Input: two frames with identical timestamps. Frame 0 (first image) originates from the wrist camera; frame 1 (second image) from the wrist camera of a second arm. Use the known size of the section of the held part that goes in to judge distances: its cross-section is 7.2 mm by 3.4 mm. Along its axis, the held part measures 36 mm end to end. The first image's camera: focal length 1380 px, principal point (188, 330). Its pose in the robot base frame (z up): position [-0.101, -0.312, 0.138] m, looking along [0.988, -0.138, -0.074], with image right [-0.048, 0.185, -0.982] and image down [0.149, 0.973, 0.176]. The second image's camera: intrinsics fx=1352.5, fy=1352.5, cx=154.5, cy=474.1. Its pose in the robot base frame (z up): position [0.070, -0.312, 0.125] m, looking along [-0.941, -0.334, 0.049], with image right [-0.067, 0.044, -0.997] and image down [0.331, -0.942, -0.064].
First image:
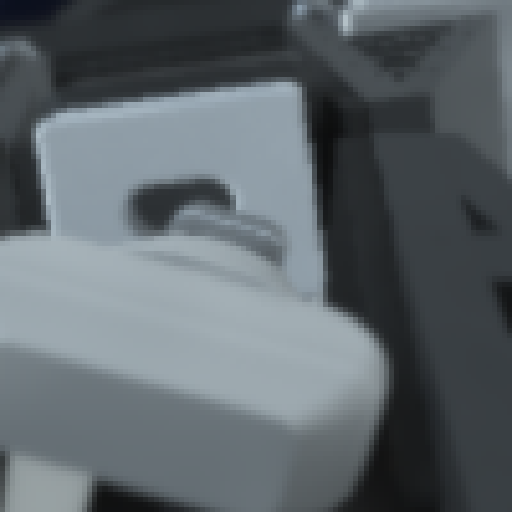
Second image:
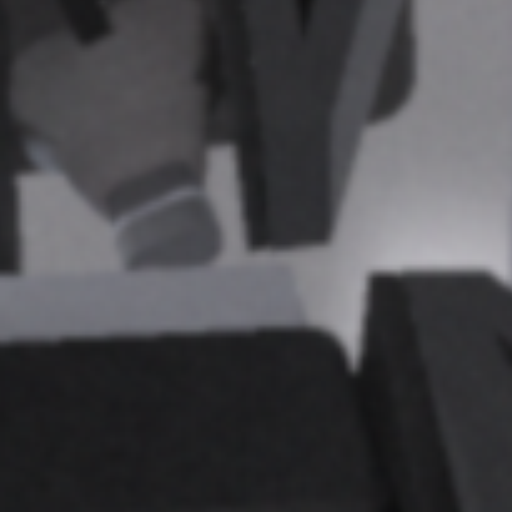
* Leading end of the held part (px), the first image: (231, 237)
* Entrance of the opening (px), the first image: (181, 211)
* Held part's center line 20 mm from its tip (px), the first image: (187, 321)
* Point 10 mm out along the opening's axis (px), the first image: (171, 236)
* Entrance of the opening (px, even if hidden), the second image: (132, 372)
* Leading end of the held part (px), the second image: (174, 257)
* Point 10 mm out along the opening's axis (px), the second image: (120, 281)
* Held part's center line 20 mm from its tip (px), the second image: (128, 119)
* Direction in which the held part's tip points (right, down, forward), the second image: [0.17, 0.65, -0.74]
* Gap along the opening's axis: 12 mm
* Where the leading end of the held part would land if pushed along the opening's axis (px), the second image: (195, 367)
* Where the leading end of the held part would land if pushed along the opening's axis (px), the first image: (235, 206)

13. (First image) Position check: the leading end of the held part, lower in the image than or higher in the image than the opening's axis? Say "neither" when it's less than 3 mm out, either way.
neither

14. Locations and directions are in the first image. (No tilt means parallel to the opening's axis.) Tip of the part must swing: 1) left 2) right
1

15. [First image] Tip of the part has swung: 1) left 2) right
2

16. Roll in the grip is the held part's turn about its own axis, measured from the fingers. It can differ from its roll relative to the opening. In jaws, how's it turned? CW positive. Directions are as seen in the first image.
+14°

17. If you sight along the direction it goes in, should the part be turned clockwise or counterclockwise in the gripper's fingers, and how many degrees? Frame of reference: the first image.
Counterclockwise, 14 degrees

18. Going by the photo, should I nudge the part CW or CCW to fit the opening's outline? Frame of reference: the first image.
Nudge it 22° CCW.
